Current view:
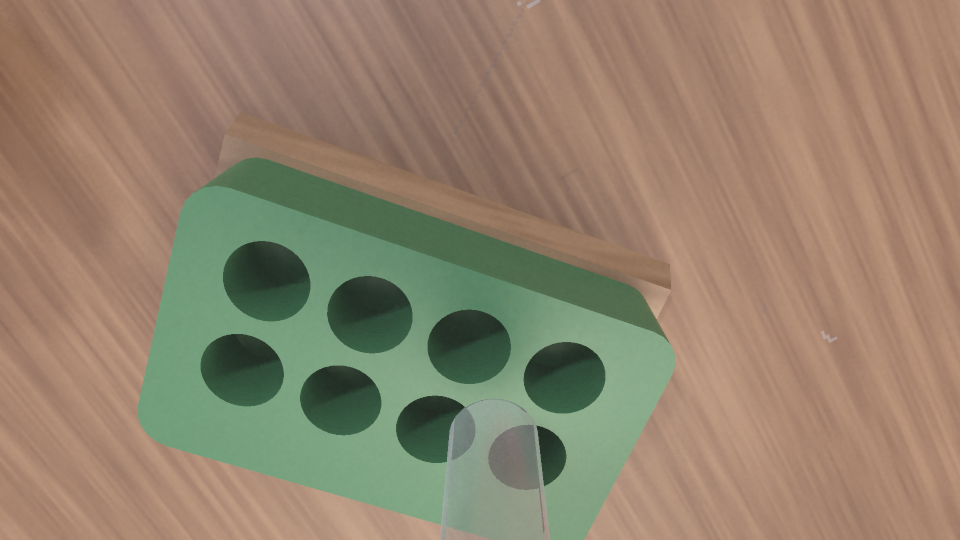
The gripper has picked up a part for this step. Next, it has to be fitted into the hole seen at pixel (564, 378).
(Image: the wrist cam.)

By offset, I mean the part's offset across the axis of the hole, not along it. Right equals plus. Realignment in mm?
13.3 mm
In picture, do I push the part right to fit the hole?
Yes
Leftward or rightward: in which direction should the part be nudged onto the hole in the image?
Rightward
